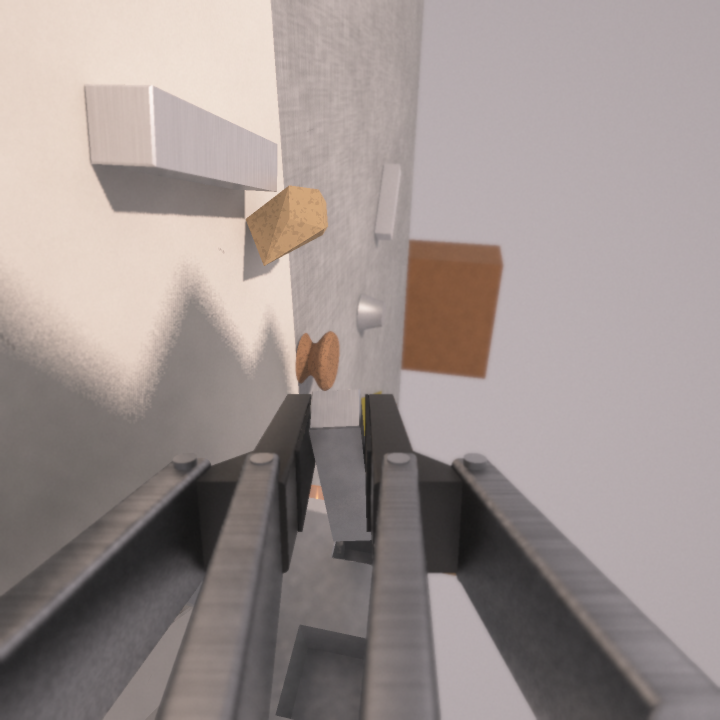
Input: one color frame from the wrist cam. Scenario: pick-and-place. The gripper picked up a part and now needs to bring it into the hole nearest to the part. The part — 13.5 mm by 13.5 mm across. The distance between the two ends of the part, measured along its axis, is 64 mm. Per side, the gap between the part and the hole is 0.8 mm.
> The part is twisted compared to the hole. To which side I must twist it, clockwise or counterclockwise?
Clockwise
